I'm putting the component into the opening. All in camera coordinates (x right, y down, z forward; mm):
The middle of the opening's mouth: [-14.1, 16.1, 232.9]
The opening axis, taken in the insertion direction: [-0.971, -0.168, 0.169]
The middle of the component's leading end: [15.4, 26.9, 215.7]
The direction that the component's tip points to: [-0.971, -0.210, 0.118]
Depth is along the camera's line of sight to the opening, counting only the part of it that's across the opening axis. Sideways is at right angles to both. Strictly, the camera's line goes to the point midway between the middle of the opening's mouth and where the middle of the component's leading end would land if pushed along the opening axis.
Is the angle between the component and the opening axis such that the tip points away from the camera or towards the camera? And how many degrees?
towards, 3 deg

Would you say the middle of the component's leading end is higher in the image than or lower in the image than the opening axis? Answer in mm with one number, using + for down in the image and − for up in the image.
+6.6

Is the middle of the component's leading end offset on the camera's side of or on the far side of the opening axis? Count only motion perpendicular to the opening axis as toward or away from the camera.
camera's side

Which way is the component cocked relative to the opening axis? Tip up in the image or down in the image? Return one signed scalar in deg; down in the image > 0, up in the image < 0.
-2
